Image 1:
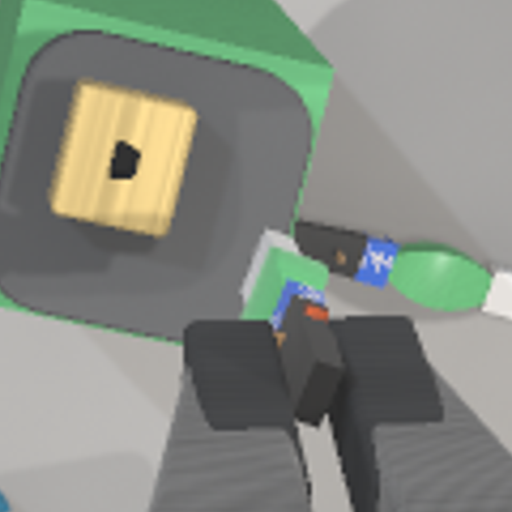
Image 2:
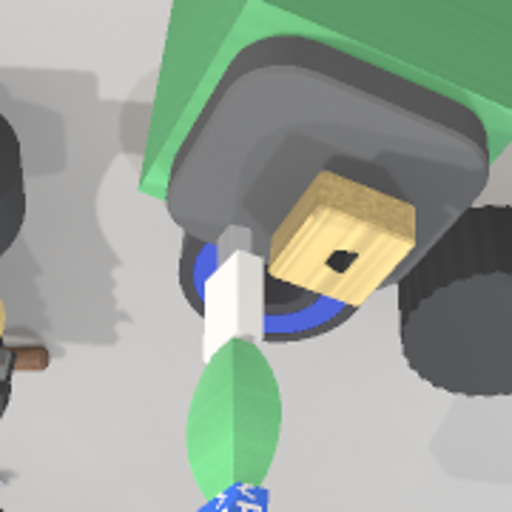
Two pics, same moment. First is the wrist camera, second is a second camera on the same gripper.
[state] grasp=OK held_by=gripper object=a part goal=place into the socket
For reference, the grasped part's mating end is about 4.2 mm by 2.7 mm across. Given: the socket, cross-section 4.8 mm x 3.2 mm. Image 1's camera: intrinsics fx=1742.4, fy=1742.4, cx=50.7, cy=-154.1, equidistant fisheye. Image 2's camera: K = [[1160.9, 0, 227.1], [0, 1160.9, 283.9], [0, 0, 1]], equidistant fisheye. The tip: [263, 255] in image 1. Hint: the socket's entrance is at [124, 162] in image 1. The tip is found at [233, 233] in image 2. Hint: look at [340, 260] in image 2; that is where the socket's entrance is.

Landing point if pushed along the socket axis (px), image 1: [252, 241]
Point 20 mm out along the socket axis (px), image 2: [332, 390]

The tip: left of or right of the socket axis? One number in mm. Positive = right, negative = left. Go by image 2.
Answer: -13.3

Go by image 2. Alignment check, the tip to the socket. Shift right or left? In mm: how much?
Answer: Right, 13.3 mm

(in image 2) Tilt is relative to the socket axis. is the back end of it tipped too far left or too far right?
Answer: right

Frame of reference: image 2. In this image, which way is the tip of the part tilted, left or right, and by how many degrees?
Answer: Left, 5.8 degrees

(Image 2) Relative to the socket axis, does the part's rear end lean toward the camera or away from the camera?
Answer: Away

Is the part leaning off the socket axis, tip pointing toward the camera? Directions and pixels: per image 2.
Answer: Yes
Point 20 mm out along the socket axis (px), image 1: [144, 195]
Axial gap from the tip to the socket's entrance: 7.5 mm
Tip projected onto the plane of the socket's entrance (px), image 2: [239, 187]

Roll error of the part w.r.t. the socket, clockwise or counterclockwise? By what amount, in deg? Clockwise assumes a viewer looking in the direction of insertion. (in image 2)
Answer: Hard to tell from this view: probably between 15.0° clockwise and 13.0° counterclockwise. I'd look again from closer, or from another side.

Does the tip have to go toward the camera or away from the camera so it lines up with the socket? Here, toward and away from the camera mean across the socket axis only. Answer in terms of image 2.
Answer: Away

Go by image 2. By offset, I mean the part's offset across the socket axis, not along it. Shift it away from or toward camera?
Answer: Away
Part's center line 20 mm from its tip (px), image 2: [232, 382]
